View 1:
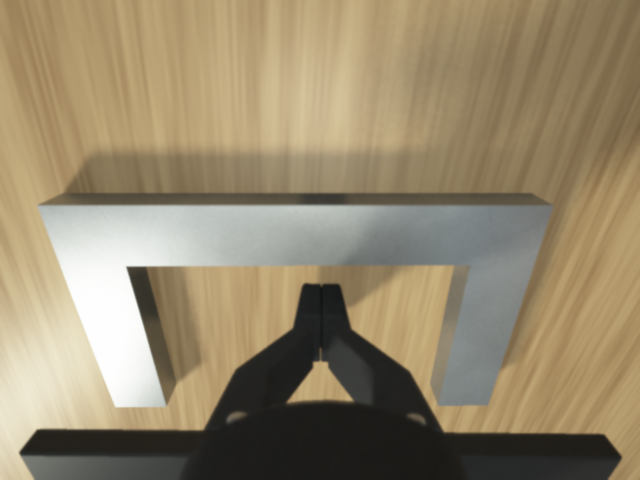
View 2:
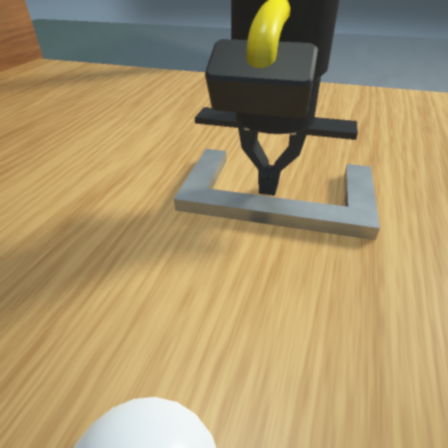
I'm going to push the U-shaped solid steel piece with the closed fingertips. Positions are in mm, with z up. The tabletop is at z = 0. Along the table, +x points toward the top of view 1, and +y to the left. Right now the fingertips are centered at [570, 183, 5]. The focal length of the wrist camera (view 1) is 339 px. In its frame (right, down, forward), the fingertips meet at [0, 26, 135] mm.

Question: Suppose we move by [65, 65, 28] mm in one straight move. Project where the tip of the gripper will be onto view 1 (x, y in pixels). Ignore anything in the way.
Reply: [48, 158]

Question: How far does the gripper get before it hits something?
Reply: About 18 mm

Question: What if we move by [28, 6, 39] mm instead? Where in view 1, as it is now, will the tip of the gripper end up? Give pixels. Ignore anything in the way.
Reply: [297, 309]

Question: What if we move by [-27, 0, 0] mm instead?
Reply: [320, 356]
